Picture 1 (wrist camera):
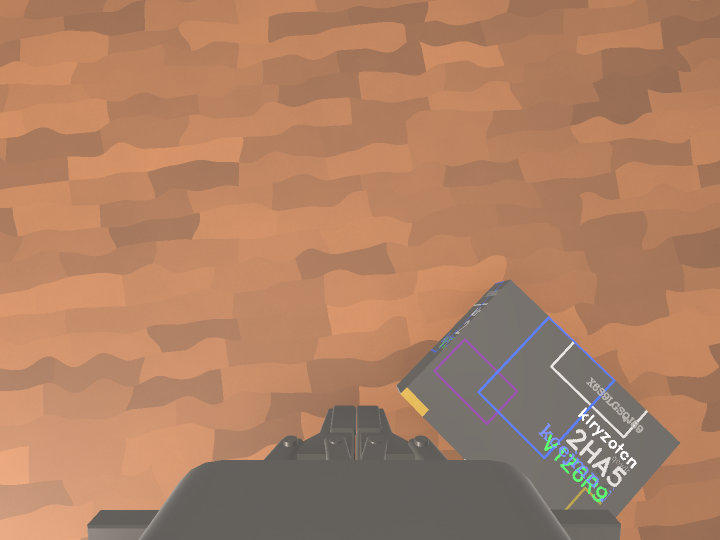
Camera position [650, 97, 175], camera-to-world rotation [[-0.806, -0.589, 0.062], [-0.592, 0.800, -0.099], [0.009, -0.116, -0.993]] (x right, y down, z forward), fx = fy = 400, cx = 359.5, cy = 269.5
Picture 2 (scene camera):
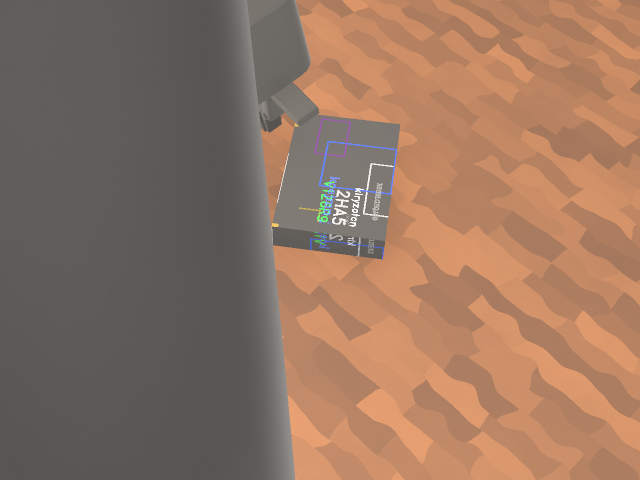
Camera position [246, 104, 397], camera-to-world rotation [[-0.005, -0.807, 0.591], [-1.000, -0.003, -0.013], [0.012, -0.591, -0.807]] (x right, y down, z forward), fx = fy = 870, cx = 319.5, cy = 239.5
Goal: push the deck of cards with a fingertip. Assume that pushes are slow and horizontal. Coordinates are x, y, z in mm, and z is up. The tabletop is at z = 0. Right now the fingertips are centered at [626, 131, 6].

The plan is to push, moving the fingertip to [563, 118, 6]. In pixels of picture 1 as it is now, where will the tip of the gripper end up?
[501, 489]

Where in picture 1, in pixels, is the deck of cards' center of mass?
[529, 412]

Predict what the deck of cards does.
It slides, and turns counterclockwise by about 10° (seen from above).
